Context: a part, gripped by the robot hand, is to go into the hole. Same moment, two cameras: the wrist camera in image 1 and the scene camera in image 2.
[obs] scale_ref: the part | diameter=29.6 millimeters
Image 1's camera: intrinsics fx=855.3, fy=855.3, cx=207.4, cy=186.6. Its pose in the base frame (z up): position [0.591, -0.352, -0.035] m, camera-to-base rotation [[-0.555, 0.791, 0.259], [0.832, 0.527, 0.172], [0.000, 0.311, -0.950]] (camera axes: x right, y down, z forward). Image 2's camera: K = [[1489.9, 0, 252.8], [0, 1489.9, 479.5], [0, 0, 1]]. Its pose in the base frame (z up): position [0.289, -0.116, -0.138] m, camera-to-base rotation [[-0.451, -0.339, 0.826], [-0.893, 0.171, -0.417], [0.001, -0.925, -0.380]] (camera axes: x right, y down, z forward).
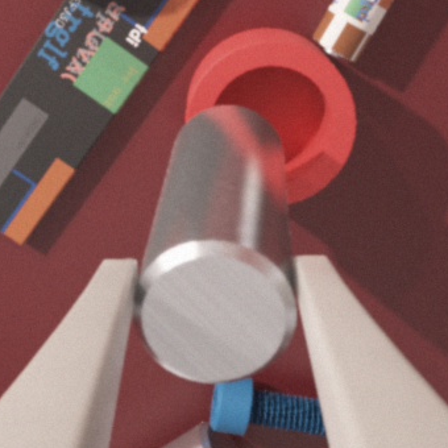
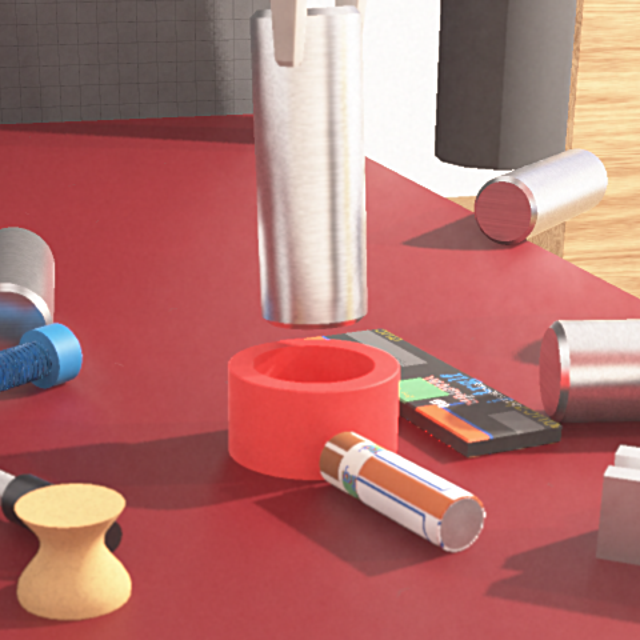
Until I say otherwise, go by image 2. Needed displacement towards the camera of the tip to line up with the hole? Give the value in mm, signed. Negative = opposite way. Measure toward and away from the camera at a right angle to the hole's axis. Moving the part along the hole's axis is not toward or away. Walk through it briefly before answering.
Image 2: tip at (314, 320), hole at (313, 363)
Image 1: tip at (228, 156), hole at (270, 126)
Let g be the gap along the axis, d the offset away from image 2's camera, and s the offset to the right in image 2
s ≈ 0.0 mm
In image 2 it looks 12.1 mm out along the axis: 0.95 g + 0.31 d = 12.1
In image 1 it looks -13.0 mm across the axis (right is positive): -0.98 d - 0.18 s = -13.0
Solving: g = 8.4 mm, d = 13.3 mm
So: 13.3
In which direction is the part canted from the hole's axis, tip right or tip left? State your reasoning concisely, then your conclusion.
Tip at (314, 320)
50 mm back along its center line: (309, 137)
If it were straight, that would be at (317, 139)
The difference has a component of 8.3 px left
At about 3.74 px/mm, that's 8.3 / 3.74 = 2.2 mm
Its rear end leans asin(2.2 / 50) = 3° that way, so its tip points right
So: Right
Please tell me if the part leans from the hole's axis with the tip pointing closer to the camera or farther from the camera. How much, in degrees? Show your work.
If it were straight, the part would be seen about 74° from end-on
It's seen about 79° from end-on
Its rear end leans 79 - 74 = 5° farther from the camera, so its tip points closer to the camera
So: Closer, 5°
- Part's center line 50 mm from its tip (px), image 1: (220, 238)
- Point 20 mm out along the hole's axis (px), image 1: (276, 145)
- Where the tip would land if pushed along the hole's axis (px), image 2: (313, 349)
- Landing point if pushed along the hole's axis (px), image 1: (227, 147)
